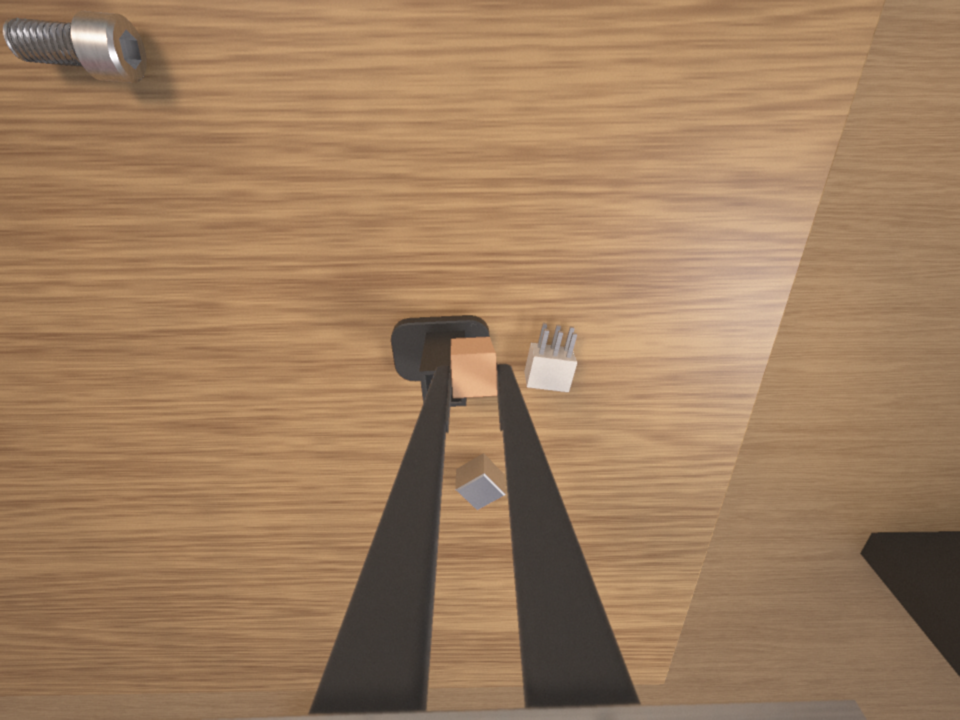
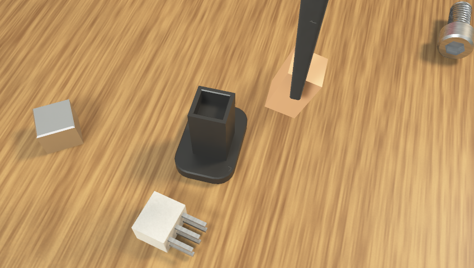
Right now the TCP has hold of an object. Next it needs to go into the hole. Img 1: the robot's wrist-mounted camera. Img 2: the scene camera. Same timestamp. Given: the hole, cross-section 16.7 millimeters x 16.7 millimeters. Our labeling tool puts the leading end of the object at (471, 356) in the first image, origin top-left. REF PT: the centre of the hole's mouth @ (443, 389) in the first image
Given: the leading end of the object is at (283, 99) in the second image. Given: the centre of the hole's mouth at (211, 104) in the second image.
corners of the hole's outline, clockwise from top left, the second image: (201, 90), (229, 95), (222, 119), (193, 112)
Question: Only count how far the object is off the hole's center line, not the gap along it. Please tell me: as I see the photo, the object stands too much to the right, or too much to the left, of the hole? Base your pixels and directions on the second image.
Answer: Too much to the right
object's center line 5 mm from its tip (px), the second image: (287, 93)
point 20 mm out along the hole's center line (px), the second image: (210, 81)
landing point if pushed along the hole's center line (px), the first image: (471, 314)
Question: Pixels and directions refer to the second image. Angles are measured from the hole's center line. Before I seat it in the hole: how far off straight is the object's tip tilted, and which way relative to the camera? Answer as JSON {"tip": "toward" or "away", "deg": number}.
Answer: {"tip": "away", "deg": 6}
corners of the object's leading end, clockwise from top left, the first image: (451, 338), (489, 337), (491, 374), (453, 376)
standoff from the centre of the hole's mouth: 39.3 mm
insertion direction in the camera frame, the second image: [-0.01, 0.53, 0.85]
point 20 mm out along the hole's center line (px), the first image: (441, 412)
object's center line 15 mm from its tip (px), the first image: (472, 365)
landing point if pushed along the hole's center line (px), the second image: (275, 143)
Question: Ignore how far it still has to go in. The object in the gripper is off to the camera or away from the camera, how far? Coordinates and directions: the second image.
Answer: To the camera, 24.1 mm.
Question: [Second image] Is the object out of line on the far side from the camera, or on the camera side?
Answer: On the camera side, 24.1 mm.
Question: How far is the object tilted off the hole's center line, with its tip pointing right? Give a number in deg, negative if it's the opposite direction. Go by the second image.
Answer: -15
